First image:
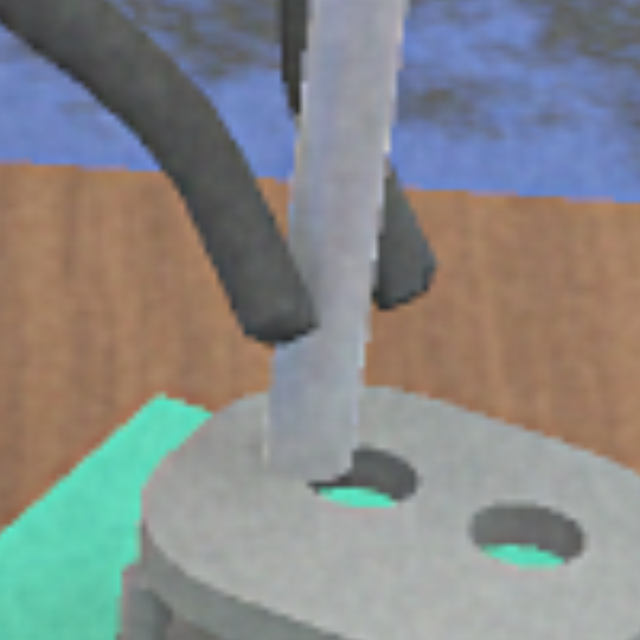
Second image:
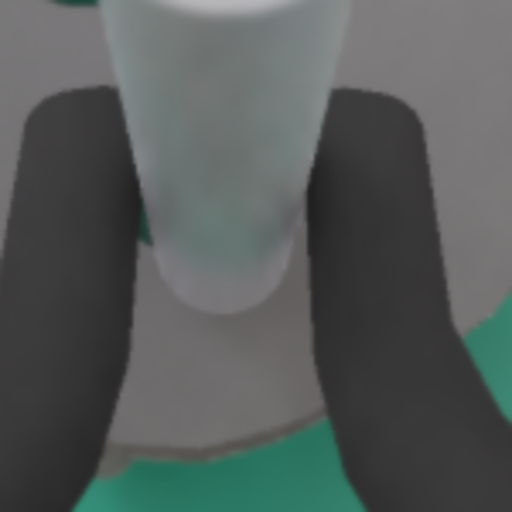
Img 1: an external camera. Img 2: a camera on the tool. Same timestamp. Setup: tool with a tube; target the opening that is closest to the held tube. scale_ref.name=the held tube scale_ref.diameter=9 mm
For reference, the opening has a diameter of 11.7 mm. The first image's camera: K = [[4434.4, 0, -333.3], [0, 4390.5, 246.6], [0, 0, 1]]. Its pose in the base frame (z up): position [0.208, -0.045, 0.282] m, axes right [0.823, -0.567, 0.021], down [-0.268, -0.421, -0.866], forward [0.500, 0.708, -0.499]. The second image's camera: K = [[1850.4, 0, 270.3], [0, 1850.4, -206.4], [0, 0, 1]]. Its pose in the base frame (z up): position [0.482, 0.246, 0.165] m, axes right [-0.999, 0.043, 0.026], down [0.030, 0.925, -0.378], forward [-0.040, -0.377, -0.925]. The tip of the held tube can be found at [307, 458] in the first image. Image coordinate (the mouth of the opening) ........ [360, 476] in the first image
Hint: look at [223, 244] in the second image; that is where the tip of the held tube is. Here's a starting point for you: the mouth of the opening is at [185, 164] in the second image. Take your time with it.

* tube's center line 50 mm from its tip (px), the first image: [356, 23]
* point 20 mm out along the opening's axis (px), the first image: [380, 307]
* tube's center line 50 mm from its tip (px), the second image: [225, 58]
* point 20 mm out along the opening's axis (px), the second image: [178, 97]
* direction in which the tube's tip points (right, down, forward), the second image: [-0.03, 0.38, 0.93]
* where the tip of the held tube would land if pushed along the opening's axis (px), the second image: [223, 244]
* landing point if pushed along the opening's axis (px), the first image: [307, 459]
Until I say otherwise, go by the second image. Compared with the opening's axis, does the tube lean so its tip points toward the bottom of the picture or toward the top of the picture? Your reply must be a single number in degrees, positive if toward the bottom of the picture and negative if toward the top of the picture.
0
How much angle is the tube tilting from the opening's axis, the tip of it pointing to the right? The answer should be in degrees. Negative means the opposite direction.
0
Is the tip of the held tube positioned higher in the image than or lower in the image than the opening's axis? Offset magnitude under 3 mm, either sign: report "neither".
lower
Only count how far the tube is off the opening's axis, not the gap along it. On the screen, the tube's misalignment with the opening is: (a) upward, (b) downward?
(b) downward
